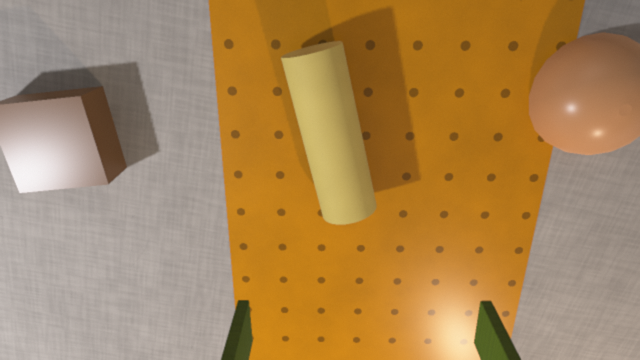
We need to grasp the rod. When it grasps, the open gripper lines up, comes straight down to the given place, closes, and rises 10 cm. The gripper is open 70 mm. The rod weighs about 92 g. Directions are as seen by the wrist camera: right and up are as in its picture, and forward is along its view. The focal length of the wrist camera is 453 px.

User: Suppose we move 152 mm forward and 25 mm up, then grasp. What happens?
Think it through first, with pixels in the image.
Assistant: Open fingertips: (286, 208) and (395, 208)
Their height above the table: 19 mm
Way in: clear.
The fingers overlap it by 17 mm from their tips.
Width at the pads: 36 mm
Once gripped, the pads press on it about 10° from head-on.
Weight: about 92 g
Center of mass: (331, 135), 49 mm horizontally from the middle of where it's gripped
The pads can hold that.
Answer: It's held firmly, and lifts cleanly.

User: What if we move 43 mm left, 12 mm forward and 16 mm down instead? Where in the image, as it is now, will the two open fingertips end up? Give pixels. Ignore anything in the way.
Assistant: (130, 357) and (336, 358)
